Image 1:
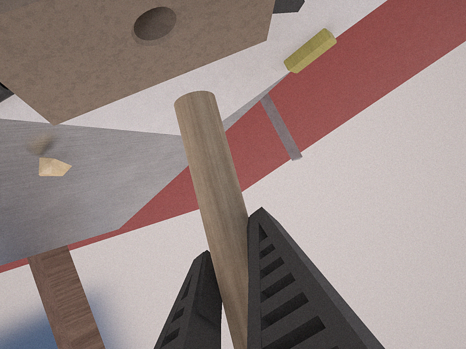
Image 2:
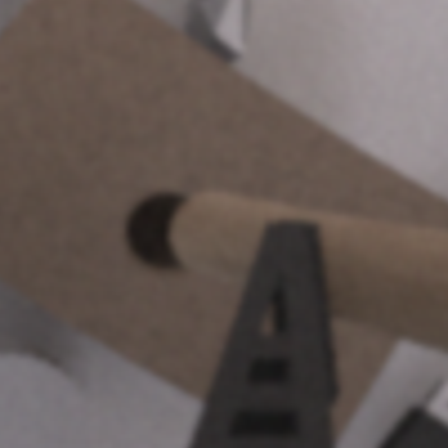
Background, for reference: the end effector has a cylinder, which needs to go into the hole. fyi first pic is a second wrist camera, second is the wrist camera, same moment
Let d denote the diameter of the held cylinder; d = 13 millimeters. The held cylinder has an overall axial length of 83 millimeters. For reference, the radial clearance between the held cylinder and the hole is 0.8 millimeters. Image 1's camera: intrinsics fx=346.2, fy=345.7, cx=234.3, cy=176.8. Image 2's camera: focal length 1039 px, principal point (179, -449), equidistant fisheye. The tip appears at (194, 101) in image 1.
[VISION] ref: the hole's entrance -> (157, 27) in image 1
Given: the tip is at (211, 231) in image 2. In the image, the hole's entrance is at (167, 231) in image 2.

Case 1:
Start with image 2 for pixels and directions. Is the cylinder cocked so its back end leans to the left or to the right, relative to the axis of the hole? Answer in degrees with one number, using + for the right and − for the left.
8.9

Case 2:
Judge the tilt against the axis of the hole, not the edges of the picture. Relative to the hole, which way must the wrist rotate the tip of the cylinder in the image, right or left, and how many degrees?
Right, 8.9 degrees

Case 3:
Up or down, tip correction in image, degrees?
Down 5.8°

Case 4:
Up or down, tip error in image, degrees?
Up 5.8°

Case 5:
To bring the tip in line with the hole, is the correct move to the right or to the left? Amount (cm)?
left, 0.01 cm

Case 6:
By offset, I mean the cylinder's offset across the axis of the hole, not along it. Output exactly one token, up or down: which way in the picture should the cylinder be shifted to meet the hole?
down

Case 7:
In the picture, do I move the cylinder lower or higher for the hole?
Move it lower in the picture.
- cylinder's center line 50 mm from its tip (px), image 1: (237, 263)
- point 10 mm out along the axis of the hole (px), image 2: (181, 233)
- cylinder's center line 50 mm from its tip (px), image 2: (399, 280)
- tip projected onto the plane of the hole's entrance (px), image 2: (168, 226)
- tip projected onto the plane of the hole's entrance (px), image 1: (158, 28)

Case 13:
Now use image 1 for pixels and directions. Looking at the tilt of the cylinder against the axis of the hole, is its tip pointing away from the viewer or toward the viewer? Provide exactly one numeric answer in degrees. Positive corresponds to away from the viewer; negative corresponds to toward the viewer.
1.3

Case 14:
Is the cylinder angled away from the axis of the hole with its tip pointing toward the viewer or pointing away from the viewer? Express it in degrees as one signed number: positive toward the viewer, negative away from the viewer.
-1.3
